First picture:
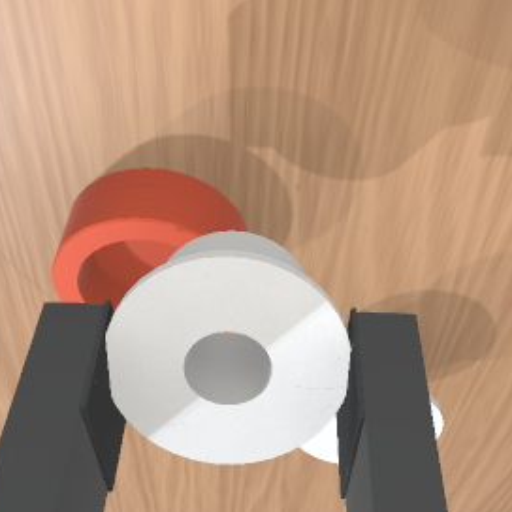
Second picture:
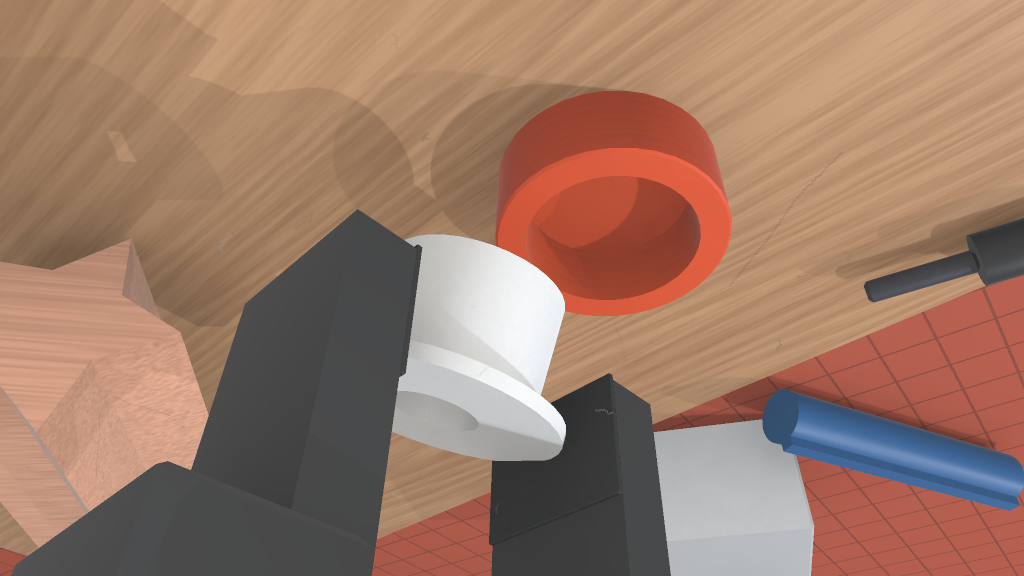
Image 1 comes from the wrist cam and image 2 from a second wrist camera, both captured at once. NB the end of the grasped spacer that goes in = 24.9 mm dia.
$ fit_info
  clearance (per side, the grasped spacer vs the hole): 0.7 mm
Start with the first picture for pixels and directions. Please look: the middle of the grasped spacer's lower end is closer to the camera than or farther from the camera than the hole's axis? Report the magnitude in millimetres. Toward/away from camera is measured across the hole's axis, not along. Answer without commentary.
14.0 mm closer

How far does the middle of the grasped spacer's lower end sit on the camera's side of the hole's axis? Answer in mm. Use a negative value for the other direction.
14.0

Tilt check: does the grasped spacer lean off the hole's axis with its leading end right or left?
Right

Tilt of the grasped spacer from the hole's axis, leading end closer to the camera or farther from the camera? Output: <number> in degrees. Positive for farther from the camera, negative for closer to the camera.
20

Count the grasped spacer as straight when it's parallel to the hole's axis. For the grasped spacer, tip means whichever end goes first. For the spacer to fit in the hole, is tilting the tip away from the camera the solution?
No
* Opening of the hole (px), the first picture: (150, 291)
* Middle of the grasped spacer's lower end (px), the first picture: (233, 303)
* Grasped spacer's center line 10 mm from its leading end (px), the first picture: (230, 336)
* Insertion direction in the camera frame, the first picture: [0.02, -0.75, 0.67]
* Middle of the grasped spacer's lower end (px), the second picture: (477, 286)
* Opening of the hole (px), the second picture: (612, 243)
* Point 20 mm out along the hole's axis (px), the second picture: (622, 348)
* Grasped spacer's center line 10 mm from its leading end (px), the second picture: (454, 351)
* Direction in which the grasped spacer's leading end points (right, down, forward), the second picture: [0.28, -0.85, 0.45]
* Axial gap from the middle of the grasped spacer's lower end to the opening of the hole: 12.3 mm
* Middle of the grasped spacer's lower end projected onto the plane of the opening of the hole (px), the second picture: (481, 225)
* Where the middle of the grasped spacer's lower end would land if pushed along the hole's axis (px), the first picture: (237, 249)

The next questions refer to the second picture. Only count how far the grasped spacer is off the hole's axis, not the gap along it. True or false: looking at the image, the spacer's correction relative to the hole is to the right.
True

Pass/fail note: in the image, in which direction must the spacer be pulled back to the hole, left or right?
Right
